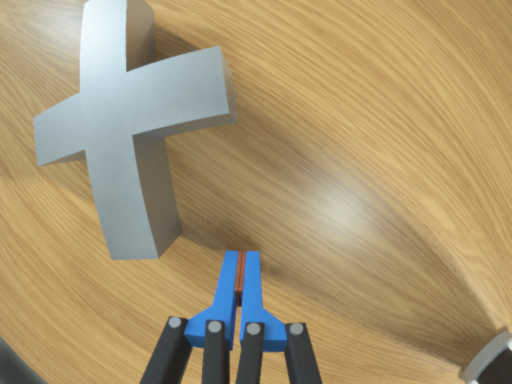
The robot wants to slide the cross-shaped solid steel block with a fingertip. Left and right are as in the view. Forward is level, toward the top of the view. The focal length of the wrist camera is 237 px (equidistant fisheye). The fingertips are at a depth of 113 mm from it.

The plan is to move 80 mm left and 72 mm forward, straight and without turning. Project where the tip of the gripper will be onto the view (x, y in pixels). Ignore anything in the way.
(93, 122)

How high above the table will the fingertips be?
10 mm

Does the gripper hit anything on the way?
Yes.
